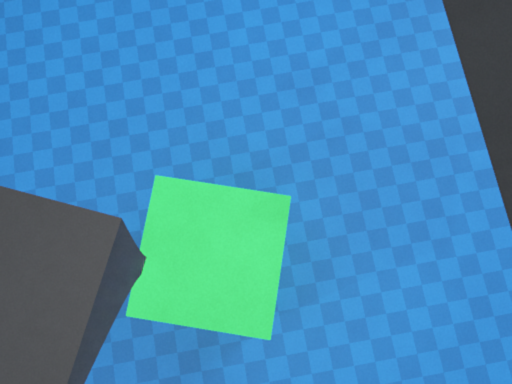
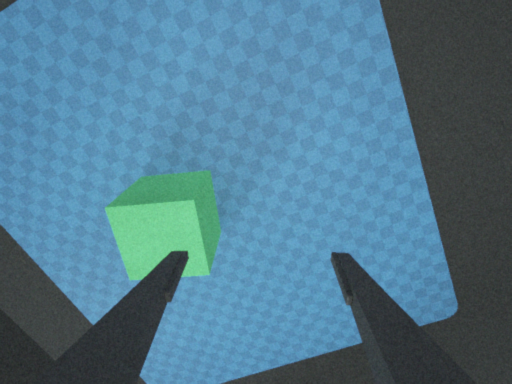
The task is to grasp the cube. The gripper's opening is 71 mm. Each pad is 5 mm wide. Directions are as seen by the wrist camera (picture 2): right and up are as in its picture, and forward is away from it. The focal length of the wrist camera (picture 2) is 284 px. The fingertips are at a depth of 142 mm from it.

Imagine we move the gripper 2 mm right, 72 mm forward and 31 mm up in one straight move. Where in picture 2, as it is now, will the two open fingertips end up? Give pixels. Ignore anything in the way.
[214, 192] and [308, 193]

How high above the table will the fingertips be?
-4 mm

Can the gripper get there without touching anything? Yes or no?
No
